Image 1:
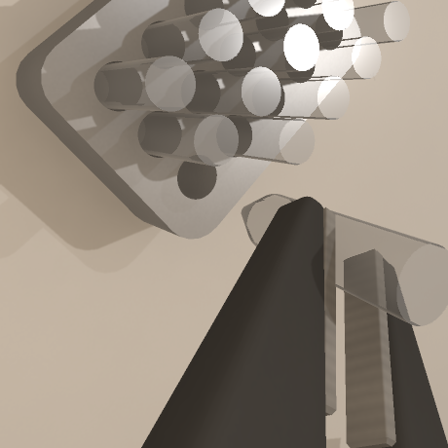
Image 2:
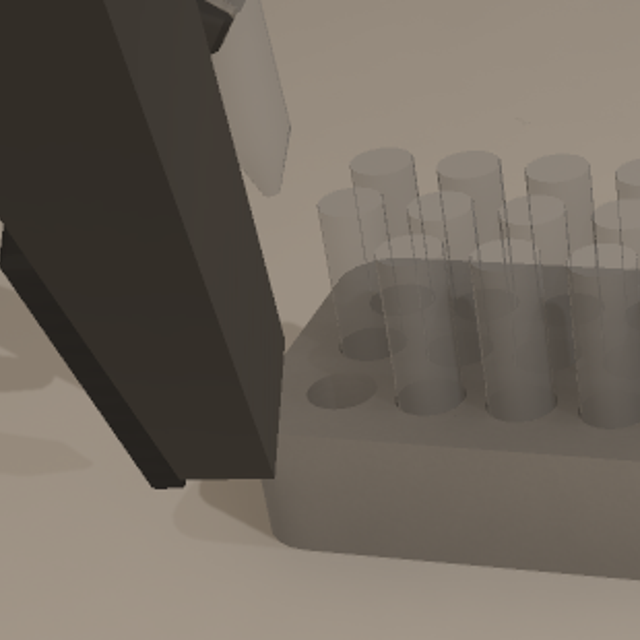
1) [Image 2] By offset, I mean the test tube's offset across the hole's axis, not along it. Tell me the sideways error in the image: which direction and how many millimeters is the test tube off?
Left, 4.9 mm
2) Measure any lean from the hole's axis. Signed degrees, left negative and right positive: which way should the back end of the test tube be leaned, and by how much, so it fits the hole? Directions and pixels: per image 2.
+3°
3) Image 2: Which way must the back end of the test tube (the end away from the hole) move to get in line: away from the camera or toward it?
Toward it
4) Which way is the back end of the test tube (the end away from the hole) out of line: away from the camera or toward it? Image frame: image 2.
Away from the camera
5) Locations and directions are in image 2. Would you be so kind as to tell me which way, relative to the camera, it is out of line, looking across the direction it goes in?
Away from the camera
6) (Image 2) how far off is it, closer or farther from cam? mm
farther, 5.5 mm
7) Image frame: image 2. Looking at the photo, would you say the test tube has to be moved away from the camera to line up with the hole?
No
